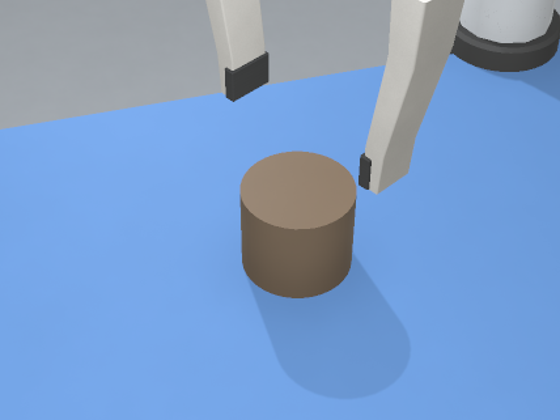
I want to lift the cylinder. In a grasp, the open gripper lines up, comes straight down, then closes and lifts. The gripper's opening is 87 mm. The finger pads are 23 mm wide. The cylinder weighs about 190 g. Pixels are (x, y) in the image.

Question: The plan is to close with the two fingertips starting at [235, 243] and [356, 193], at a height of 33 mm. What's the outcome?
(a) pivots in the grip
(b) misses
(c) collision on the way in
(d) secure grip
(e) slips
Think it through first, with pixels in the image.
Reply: Way in: clear.
The fingers overlap it by 25 mm from their tips.
Width at the pads: 68 mm
Once gripped, the pads press on it head-on.
Weight: about 190 g
Center of mass: [297, 224], 1 mm horizontally from the middle of where it's gripped
The pads can hold that.
Answer: d
